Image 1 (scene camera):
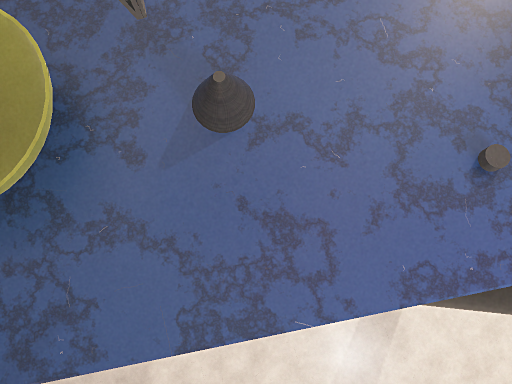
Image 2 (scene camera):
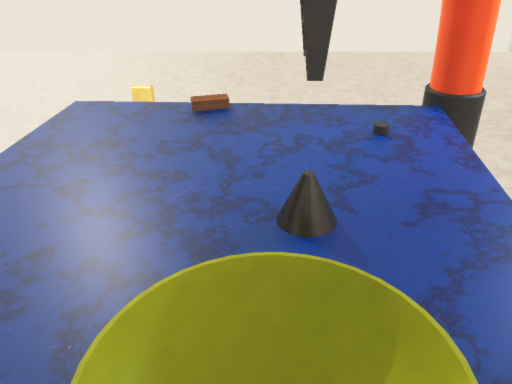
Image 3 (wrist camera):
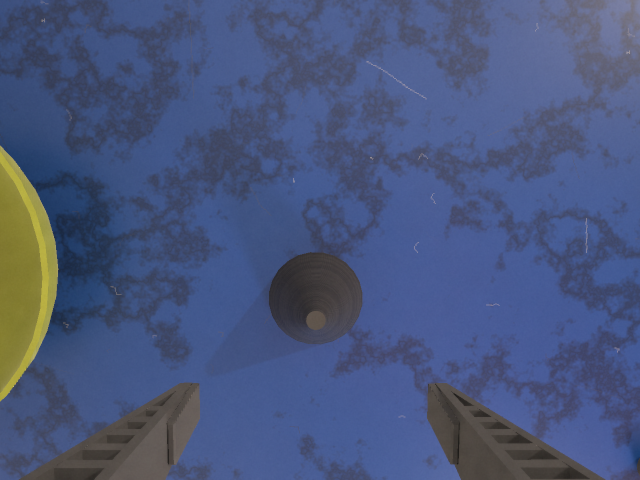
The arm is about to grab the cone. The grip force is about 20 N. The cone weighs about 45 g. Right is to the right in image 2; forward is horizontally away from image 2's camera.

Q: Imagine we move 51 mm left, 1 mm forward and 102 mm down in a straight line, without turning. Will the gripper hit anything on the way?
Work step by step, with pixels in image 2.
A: Path of the gripper's tip: (312, 66) to (250, 182)
Height above the table: 143 mm to 41 mm
Nothing is in the way.
Answer: No
